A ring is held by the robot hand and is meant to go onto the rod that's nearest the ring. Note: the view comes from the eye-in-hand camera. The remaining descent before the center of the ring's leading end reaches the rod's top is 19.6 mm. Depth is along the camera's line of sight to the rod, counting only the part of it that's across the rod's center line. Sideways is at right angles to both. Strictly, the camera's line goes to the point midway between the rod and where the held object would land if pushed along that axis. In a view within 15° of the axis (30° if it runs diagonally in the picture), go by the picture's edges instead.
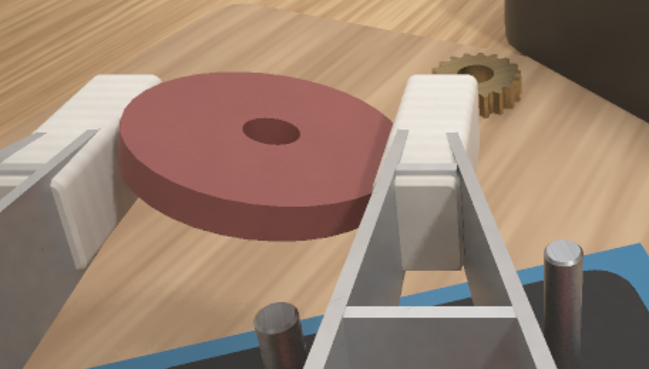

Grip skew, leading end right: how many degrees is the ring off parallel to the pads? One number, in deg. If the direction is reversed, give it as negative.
-15
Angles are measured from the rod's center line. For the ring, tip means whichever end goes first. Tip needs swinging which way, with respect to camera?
Away from the camera.
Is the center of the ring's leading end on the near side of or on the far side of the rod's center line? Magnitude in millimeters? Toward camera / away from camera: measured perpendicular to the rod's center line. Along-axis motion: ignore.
Far side, 8 mm
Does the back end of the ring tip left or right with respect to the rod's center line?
Right
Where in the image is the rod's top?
[275, 315]
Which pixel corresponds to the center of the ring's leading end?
[266, 164]
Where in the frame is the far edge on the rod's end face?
[273, 303]
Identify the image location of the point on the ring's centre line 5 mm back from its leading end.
[271, 132]
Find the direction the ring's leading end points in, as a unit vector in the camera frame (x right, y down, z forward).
[-0.25, 0.88, 0.41]
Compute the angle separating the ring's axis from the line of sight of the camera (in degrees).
60°
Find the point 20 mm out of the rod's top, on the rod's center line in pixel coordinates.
[249, 202]
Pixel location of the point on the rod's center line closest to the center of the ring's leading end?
[249, 204]
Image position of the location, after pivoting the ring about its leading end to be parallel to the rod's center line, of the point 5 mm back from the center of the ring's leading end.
[260, 133]
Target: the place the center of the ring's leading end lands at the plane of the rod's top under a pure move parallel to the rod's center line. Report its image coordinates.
[289, 271]
